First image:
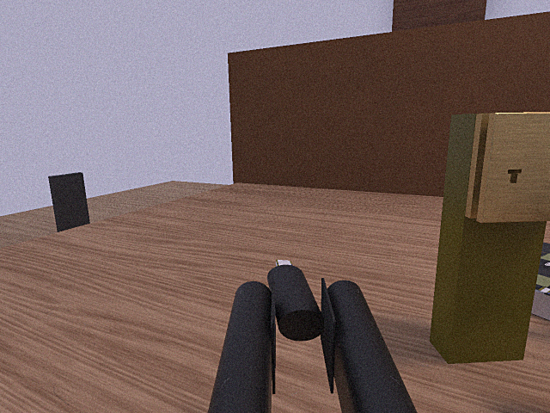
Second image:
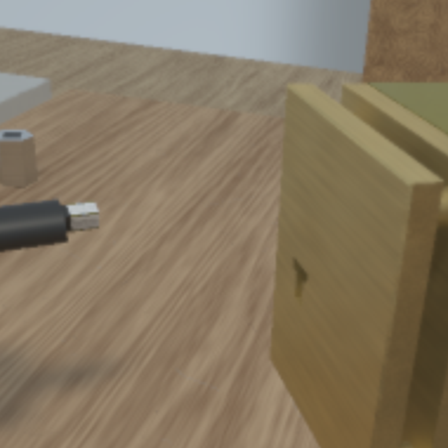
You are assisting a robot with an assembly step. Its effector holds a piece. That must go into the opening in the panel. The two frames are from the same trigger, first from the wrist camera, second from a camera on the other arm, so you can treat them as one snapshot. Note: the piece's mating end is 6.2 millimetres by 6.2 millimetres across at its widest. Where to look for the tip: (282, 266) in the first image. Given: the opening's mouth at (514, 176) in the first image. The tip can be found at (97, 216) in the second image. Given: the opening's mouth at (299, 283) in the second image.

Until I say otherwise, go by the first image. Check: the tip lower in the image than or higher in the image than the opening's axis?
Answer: Lower
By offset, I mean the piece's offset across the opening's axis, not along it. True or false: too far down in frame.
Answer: True
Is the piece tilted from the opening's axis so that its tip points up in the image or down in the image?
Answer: Up
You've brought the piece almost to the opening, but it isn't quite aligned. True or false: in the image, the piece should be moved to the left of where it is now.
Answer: False
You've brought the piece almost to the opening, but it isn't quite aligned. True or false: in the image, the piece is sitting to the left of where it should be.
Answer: True
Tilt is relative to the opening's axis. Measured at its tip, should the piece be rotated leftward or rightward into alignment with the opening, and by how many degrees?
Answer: Rightward, 4°
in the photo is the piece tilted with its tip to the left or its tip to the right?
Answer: left
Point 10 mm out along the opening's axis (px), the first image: (530, 179)
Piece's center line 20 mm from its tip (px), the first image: (290, 291)
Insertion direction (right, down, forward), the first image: [-0.06, -0.23, 0.97]
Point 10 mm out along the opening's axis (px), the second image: (239, 289)
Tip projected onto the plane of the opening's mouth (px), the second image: (168, 212)
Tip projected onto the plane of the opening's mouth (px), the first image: (278, 249)
